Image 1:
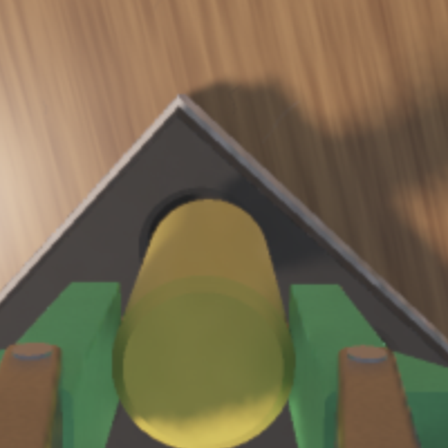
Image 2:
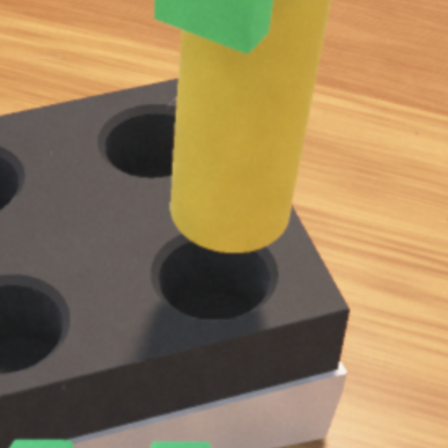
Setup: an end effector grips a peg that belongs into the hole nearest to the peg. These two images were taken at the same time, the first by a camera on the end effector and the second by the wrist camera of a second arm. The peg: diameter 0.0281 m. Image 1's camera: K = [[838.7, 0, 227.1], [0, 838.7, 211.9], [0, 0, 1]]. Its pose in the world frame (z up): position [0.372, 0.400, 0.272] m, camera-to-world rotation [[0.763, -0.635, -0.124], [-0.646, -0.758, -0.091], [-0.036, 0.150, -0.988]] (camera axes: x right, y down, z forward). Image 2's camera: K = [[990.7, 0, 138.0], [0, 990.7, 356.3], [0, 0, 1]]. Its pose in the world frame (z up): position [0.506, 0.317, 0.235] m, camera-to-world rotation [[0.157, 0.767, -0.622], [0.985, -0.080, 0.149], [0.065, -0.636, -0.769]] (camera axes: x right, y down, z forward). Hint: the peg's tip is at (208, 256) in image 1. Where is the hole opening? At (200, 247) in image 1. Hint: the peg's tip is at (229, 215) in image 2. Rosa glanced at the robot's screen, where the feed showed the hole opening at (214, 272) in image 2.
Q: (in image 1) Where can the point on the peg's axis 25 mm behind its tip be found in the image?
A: (207, 283)
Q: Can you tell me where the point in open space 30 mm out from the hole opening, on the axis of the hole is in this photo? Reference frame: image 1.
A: (201, 281)
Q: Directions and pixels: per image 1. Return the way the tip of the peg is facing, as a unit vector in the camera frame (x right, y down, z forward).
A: [-0.01, -0.17, 0.98]
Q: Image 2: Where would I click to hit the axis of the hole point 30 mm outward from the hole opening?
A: (216, 185)
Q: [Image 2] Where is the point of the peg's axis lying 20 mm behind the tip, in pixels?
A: (237, 150)
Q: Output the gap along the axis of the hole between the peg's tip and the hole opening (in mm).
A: 23.8
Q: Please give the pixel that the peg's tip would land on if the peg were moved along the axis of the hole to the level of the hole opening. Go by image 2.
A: (226, 283)
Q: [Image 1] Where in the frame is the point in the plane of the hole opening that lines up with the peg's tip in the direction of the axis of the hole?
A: (206, 232)
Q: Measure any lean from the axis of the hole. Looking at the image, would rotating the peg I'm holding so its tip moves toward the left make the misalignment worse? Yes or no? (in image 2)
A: Yes
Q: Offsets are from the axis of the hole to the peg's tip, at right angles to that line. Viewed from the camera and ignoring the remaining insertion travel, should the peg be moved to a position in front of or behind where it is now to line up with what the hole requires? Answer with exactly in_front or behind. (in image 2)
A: behind
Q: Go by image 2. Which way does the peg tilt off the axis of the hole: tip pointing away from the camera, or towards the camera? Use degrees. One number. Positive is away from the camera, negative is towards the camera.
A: -0.3
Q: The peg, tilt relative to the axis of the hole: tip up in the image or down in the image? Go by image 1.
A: down
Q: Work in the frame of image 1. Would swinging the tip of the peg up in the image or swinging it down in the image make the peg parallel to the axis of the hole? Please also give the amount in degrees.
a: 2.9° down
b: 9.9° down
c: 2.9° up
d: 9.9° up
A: c
